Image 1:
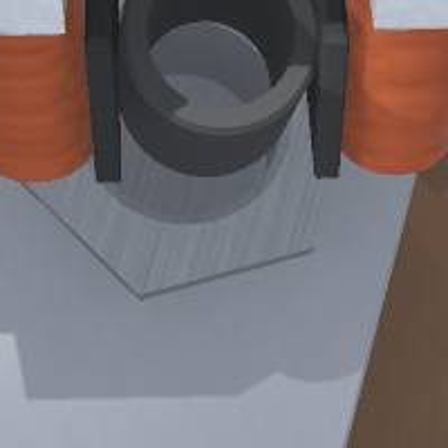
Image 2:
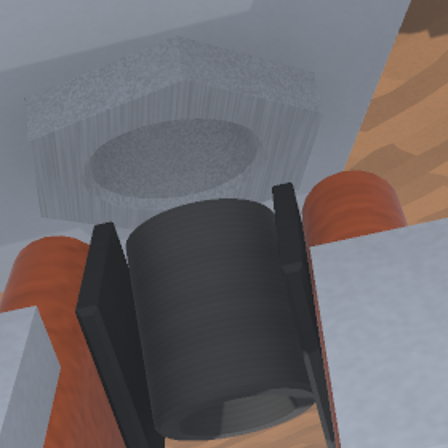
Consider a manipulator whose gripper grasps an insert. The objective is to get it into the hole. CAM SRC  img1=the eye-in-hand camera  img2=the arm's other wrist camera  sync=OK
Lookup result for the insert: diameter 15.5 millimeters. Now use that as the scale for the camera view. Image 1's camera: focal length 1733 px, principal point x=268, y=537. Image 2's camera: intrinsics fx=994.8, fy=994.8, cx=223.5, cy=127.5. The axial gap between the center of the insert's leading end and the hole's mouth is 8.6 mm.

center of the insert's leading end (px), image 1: x=205, y=87
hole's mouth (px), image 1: x=184, y=115
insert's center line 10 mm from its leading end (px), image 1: x=213, y=59
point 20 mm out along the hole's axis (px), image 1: x=188, y=65
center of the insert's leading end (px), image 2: x=201, y=235
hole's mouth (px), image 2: x=175, y=167
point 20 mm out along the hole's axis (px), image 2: x=203, y=349
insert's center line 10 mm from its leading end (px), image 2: x=220, y=328
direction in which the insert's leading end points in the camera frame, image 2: [-0.20, -0.84, 0.51]
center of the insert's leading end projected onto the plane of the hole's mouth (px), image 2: x=189, y=161
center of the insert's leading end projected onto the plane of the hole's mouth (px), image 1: x=202, y=107

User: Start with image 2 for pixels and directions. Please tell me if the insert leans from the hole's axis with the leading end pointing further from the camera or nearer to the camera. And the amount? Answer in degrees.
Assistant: further, 1°

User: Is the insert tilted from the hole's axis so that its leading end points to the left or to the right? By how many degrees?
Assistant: left, 2°

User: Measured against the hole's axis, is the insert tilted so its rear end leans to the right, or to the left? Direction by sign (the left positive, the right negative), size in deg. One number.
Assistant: -2

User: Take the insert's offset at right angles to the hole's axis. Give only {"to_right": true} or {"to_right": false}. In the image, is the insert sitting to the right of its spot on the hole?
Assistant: {"to_right": true}

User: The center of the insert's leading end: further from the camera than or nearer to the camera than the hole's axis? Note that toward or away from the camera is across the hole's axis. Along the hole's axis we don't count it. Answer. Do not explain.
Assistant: nearer

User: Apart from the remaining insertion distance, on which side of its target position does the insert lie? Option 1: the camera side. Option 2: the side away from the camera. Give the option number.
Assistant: 1
